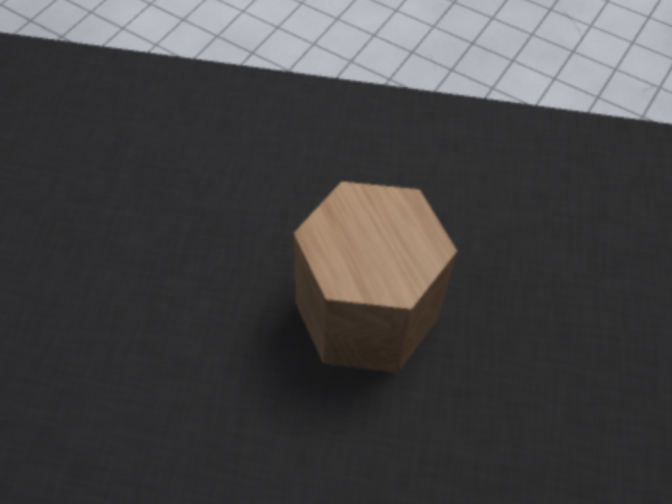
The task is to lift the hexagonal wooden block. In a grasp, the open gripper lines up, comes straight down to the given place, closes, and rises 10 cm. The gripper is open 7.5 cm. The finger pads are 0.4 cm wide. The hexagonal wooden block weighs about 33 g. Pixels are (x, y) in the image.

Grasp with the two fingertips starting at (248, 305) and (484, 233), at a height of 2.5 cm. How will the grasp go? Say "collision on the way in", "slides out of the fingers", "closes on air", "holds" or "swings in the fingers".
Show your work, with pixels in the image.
Way in: clear.
The fingers overlap it by 1.6 cm from their tips.
Width at the pads: 3.9 cm
Once gripped, the pads press on it head-on.
Weight: about 33 g
Center of mass: (370, 279), 0.1 cm horizontally from the middle of where it's gripped
The pads can hold that.
Answer: holds
